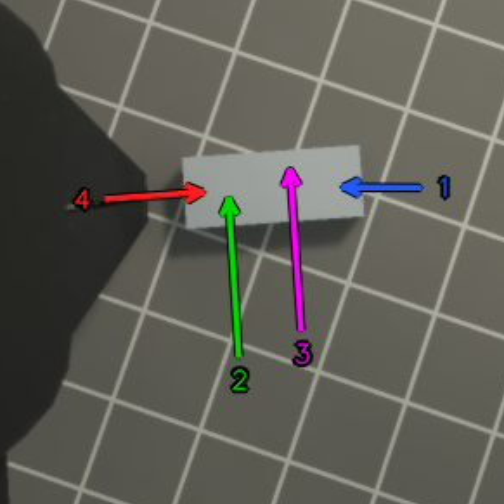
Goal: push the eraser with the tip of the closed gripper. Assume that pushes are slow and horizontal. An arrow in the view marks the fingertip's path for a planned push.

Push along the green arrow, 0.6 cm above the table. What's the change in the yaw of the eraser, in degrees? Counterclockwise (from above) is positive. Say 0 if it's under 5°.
-26
